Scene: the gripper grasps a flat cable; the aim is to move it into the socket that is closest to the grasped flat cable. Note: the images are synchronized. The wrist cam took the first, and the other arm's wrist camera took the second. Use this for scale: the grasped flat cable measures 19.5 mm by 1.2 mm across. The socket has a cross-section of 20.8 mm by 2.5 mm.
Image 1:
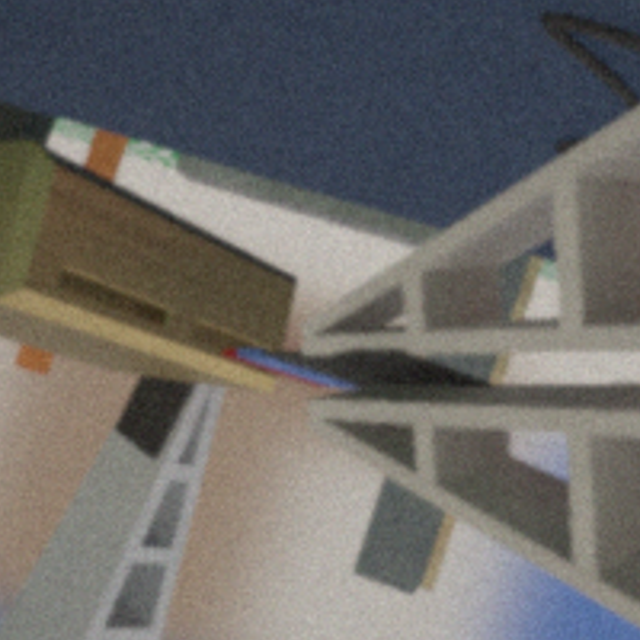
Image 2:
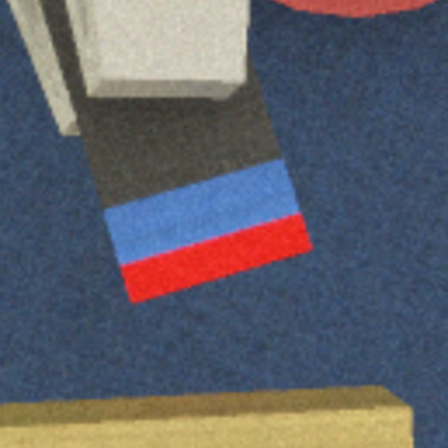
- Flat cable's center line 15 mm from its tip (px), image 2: [179, 140]
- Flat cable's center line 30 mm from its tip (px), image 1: [409, 371]
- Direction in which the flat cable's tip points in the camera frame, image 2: [0.30, 0.95, -0.05]
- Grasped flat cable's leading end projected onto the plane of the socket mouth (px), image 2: [228, 392]
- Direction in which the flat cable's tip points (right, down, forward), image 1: [-0.66, -0.02, 0.75]

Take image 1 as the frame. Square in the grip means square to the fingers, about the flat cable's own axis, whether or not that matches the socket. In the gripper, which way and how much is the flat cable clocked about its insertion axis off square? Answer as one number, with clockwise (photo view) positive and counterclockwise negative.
21.2°
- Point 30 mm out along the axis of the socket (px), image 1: [387, 360]
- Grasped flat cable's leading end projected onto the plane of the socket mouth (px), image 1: [215, 361]

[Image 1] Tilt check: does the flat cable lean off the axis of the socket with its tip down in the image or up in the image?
Down
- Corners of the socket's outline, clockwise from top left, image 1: [196, 320], [276, 352], [273, 366], [193, 336]
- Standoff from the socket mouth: 12.0 mm

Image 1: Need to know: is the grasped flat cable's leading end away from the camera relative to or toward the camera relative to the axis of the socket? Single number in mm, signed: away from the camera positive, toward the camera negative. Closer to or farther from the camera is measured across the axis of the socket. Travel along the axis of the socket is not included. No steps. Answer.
-4.6

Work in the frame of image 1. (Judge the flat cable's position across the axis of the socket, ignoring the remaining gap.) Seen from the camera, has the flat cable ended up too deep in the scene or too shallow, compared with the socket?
Too shallow

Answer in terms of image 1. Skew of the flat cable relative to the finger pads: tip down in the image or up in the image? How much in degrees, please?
0.0°
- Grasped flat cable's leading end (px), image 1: [272, 368]
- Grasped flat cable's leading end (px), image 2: [222, 276]
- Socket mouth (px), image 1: [236, 344]

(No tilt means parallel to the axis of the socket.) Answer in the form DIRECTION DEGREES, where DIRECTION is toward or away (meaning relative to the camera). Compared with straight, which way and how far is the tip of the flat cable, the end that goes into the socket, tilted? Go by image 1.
away 13.9
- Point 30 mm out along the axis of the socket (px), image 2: [248, 115]
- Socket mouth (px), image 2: [262, 391]

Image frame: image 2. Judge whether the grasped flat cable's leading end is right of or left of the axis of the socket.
Left

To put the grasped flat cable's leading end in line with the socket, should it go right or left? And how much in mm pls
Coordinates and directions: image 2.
Right, 3.6 mm
